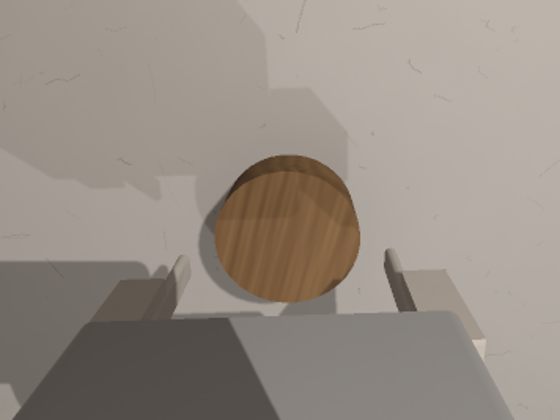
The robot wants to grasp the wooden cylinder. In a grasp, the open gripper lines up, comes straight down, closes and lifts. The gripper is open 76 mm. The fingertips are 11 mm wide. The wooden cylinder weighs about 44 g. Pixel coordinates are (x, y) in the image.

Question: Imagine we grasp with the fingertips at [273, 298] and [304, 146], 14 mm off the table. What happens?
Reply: It's held firmly, and lifts cleanly.
